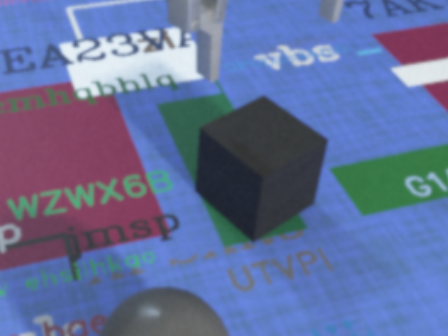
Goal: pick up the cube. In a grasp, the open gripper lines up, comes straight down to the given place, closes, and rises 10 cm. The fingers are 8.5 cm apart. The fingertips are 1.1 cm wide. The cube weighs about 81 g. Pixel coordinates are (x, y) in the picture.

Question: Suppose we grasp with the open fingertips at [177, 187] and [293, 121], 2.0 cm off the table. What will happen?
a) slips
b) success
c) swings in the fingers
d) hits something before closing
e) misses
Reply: b
